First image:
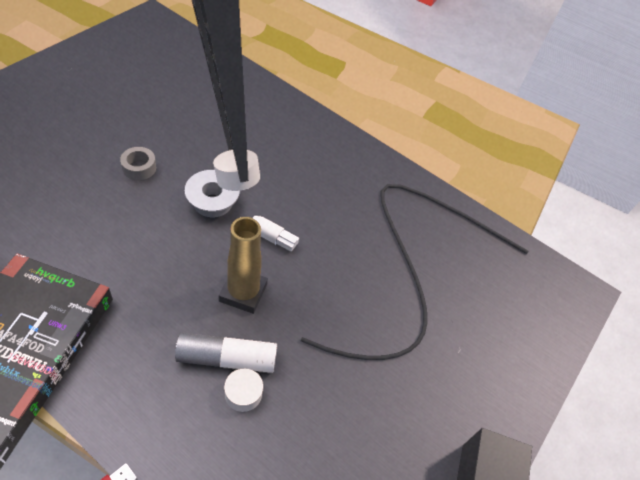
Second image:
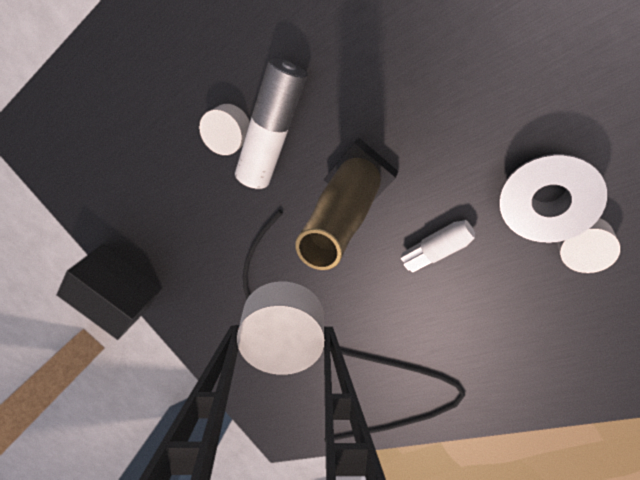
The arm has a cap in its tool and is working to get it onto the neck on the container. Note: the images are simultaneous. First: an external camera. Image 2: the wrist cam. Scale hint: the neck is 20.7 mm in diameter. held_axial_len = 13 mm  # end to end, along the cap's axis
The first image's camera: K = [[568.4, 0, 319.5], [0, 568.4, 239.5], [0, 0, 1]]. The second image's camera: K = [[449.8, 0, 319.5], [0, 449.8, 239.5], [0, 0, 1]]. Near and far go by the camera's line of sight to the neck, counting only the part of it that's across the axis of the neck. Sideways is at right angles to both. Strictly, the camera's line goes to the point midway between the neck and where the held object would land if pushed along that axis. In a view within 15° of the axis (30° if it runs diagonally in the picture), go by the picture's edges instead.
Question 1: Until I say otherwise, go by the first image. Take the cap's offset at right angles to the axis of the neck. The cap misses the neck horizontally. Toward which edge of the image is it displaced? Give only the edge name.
left
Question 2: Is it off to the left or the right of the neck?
left
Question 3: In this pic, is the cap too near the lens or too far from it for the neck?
Too far
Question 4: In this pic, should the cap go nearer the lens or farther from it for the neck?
Nearer
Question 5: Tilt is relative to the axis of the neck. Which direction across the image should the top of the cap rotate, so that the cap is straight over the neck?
Right
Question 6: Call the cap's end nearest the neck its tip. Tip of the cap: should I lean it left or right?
Left.
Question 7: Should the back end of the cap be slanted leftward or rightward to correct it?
It should be slanted rightward.
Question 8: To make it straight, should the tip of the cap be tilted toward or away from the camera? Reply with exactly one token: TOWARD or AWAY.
AWAY
